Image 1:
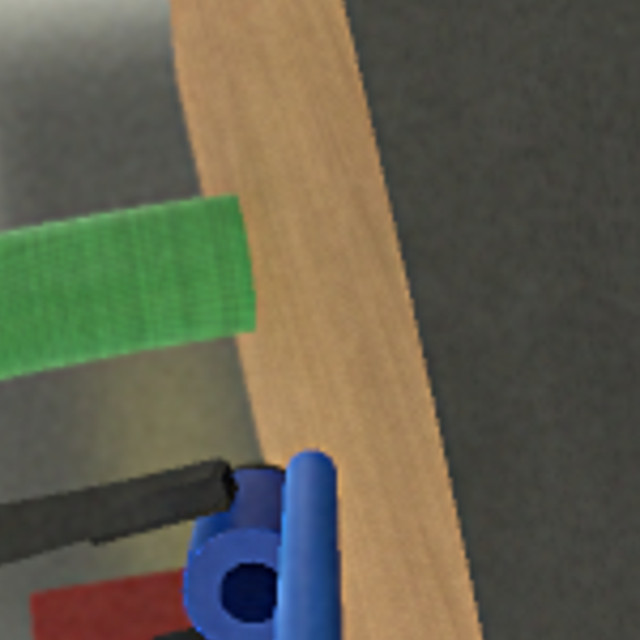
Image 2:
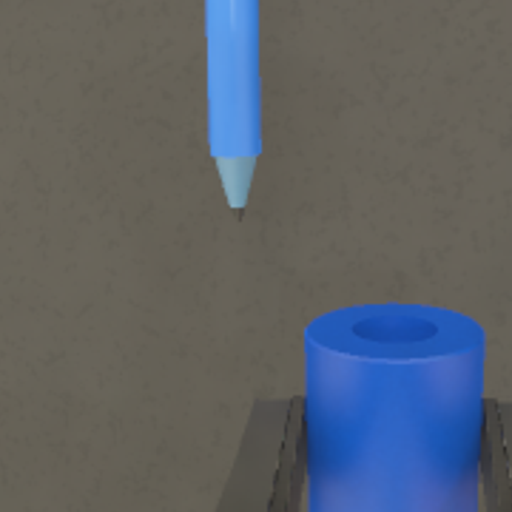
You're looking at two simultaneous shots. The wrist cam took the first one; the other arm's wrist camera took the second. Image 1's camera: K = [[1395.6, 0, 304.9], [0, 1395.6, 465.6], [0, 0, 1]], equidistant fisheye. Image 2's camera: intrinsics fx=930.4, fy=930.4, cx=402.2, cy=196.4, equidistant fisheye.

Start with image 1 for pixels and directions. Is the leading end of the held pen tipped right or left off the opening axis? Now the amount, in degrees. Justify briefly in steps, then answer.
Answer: Leading end at [311, 452]
50 mm back along its center line: [309, 581]
If it were straight, that would be at [314, 587]
The difference has a component of 4.6 px left
At about 8.39 px/mm, that's 4.6 / 8.39 = 0.5 mm
Its rear end leans asin(0.5 / 50) = 1° that way, so its leading end points right
Answer: right, 1°

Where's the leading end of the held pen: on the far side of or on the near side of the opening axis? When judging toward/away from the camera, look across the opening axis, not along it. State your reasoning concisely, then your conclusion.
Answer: Image 1: leading end at [311, 452], opening at [252, 593]
Image 2: leading end at [238, 223], opening at [395, 328]
Let g be the gap along the axis, d the offset away from image 1's camera, and s the offset to the right in image 1
s ≈ 8.5 mm
In image 1 it looks -22.1 mm out along the axis: 0.42 g + 0.91 d - 0.04 s = -22.1
In image 2 it looks 15.2 mm out along the axis: 0.95 g - 0.12 d + 0.3 s = 15.2
Solving: g = 9.7 mm, d = -28.4 mm
Answer: near side

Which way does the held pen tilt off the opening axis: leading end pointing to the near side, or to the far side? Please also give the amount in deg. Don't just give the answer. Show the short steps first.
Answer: Leading end at [311, 452]
50 mm back along its center line: [309, 581]
If it were straight, that would be at [314, 587]
The difference has a component of 5.4 px to the near side
At about 7.65 px/mm, that's 5.4 / 7.65 = 0.7 mm
Its rear end leans asin(0.7 / 50) = 1° that way, so its leading end points to the far side
Answer: far side, 1°

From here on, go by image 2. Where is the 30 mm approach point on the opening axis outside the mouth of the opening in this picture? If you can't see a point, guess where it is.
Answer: [397, 98]

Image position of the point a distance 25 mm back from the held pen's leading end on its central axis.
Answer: [233, 54]

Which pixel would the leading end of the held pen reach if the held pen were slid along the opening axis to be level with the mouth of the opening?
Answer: [239, 287]

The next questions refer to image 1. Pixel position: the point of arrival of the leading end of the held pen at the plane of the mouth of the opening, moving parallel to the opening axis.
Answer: [311, 432]

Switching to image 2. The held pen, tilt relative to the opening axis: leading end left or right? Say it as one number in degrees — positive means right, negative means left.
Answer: 1
